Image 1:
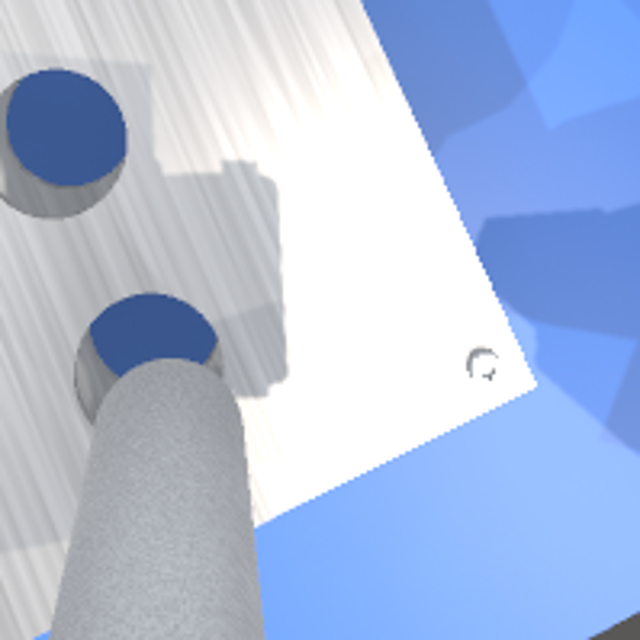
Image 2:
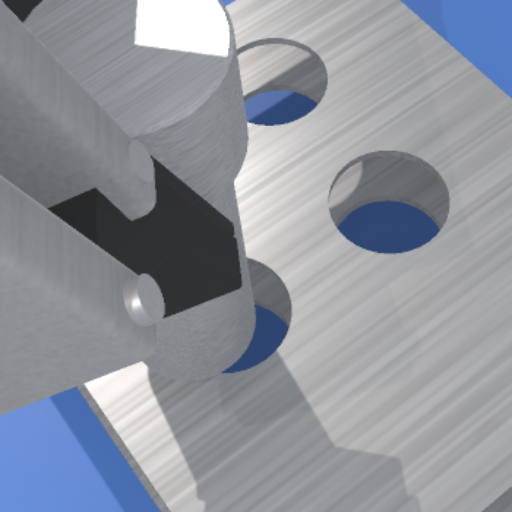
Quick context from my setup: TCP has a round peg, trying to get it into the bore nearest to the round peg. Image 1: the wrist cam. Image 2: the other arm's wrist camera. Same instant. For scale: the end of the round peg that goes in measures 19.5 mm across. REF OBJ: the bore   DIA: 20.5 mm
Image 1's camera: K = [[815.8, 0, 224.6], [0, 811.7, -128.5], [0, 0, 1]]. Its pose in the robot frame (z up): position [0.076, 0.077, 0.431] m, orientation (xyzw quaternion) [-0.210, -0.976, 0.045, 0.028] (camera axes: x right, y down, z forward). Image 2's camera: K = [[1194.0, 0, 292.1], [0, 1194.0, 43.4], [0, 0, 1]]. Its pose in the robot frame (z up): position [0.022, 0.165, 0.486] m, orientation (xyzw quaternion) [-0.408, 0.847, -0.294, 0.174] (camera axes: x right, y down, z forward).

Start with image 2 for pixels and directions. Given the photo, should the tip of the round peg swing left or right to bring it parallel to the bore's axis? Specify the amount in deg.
0 deg
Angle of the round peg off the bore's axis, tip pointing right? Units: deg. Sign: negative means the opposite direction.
0
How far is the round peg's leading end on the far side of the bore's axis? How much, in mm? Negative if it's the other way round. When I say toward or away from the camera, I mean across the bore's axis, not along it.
-3
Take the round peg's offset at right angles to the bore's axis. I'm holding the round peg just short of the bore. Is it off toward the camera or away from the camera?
It's off toward the camera.
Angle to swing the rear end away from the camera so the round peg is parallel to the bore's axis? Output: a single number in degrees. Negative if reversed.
0
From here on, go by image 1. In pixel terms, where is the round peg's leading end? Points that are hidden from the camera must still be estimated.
(169, 437)
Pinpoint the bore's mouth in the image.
(149, 371)
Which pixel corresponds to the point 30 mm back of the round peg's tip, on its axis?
(158, 627)
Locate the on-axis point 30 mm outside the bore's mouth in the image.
(132, 524)
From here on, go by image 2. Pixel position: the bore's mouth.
(227, 312)
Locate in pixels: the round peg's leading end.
(192, 320)
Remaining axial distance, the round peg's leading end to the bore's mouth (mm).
5 mm
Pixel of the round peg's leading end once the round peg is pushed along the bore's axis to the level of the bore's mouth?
(196, 336)
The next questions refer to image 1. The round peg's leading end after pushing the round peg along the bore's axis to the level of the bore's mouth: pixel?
(170, 413)
